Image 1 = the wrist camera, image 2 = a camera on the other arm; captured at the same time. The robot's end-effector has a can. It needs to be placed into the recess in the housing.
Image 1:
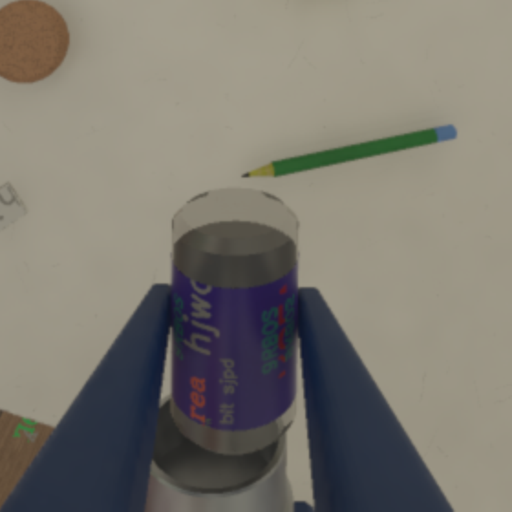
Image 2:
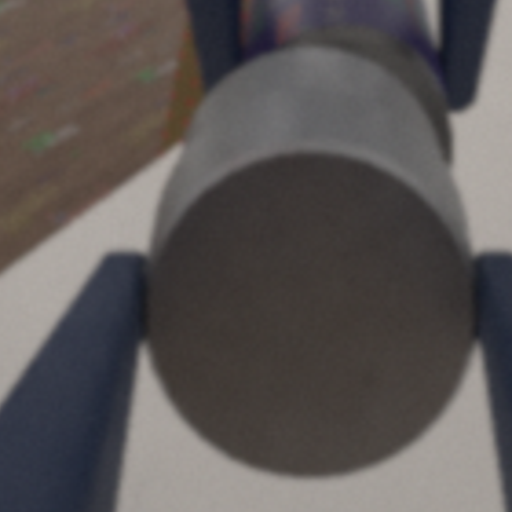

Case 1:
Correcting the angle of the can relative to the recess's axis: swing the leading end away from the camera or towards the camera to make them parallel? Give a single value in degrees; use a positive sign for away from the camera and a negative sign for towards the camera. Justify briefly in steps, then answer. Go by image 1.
Leading end at (233, 412)
30 mm back along its center line: (234, 261)
If it were straight, that would be at (236, 261)
The difference has a component of 0.1 px towards the camera
At about 2.78 px/mm, that's 0.1 / 2.78 = 0.0 mm
Its back end leans asin(0.0 / 30) = 0° that way
So: 0
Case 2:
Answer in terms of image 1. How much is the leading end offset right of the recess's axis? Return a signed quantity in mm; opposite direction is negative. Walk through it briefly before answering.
Leading end at (233, 412), recess at (213, 432)
Gap along the axis ≈ 4.2 mm
Pushed straight in, it lands at (233, 433)
Its miss has a component of 20.4 px right
Scale that way ≈ 5.09 px/mm
Offset = 20.4 / 5.09 = 4.0 mm
So: +4.0
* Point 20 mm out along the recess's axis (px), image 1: (214, 332)
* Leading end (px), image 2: (346, 156)
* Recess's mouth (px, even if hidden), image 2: (310, 178)
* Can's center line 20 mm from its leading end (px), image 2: (340, 74)
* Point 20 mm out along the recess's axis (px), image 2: (310, 91)
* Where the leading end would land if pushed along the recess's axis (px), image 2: (347, 176)
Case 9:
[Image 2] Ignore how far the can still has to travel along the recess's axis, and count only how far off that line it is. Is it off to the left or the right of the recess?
right
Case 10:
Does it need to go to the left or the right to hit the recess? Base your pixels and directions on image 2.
left
